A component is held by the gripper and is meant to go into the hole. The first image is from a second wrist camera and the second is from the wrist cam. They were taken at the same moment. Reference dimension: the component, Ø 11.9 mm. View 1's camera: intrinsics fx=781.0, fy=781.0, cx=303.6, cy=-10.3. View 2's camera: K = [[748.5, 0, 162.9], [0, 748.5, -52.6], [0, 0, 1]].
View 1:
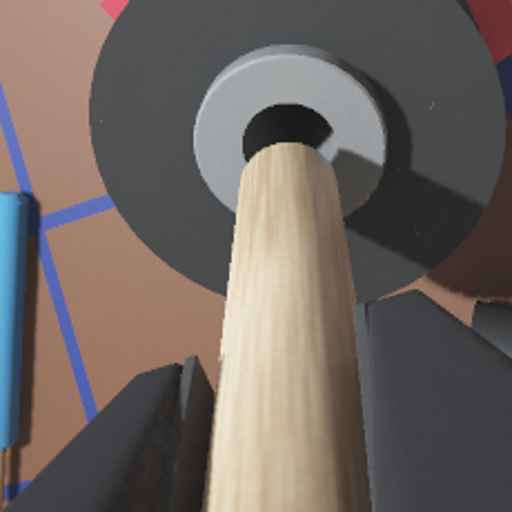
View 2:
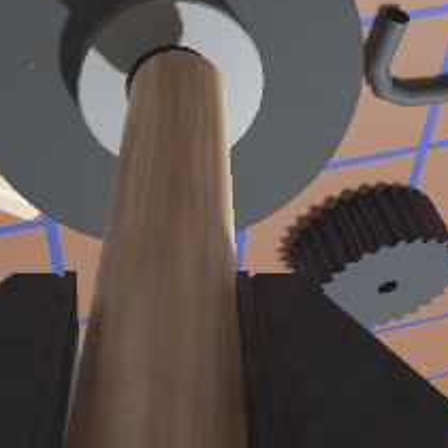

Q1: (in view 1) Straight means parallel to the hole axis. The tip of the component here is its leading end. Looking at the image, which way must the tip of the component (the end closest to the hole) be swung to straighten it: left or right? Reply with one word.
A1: right

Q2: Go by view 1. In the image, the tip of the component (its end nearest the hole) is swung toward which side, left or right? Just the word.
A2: left

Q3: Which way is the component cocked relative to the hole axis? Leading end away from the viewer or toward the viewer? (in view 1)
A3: away

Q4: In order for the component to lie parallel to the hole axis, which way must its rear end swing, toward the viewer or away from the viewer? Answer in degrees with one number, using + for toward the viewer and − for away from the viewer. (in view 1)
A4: -6

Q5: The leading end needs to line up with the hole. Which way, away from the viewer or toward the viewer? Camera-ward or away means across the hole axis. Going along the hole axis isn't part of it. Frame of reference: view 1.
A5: toward

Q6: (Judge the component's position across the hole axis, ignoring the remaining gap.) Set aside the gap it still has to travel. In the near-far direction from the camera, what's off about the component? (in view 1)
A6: It's too far from the camera.
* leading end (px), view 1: (288, 188)
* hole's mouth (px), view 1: (289, 147)
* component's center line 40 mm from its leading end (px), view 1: (293, 433)
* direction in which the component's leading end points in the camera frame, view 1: [-0.03, -0.19, 0.98]
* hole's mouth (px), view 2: (171, 88)
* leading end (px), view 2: (178, 93)
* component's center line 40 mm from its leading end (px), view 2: (162, 355)
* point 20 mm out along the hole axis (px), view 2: (186, 169)
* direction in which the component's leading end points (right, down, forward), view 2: [0.05, -0.30, 0.95]
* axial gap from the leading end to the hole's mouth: 6 mm
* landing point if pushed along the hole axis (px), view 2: (173, 72)
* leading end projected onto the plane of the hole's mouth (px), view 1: (292, 163)

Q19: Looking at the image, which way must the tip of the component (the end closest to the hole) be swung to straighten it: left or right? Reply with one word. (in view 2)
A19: left

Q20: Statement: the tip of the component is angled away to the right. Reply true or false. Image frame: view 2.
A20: true
